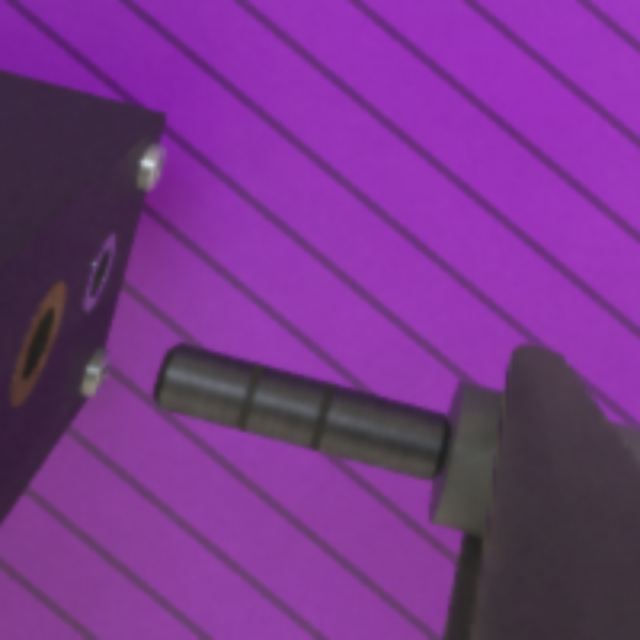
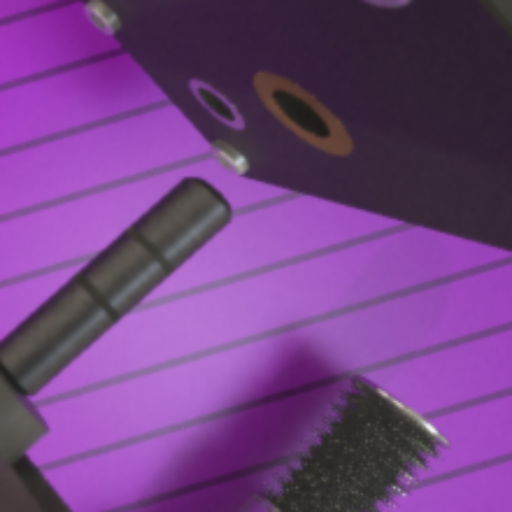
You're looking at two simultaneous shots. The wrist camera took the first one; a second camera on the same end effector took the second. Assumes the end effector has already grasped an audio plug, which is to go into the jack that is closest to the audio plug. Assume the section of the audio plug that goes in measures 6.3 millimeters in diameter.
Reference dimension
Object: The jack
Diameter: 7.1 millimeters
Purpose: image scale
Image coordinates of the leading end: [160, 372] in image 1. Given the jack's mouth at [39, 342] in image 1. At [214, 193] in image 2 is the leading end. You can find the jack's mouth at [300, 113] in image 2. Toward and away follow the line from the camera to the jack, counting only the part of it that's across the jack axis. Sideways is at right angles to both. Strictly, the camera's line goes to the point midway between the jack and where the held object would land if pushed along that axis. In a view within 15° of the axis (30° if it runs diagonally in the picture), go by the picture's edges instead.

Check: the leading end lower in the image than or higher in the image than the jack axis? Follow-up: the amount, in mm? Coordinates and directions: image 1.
0.2 mm higher
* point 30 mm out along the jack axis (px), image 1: [325, 417]
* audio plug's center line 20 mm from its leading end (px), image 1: [350, 423]
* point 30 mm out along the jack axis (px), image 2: [94, 299]
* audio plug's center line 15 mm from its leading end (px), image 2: [110, 285]
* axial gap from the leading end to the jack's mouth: 12.7 mm
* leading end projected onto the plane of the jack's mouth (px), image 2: [301, 114]
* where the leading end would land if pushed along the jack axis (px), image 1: [39, 340]
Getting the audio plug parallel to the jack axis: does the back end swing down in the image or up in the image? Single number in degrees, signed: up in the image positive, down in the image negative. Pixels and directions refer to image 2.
0
